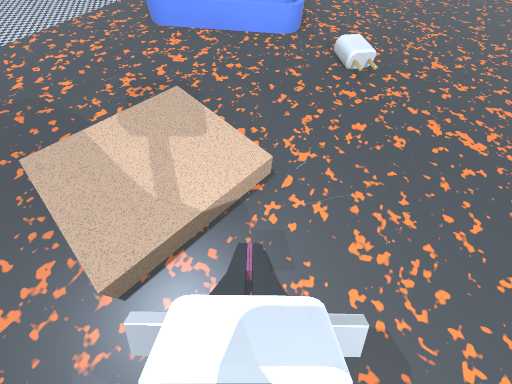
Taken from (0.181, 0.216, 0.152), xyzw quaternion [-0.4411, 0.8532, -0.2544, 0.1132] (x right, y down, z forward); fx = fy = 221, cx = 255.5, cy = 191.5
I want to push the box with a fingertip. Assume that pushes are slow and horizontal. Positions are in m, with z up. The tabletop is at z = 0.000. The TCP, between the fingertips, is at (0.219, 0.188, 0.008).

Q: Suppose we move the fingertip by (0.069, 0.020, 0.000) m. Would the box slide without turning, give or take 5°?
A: Yes.

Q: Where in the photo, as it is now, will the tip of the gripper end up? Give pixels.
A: (176, 189)

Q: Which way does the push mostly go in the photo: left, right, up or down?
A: left

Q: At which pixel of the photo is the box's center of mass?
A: (154, 166)
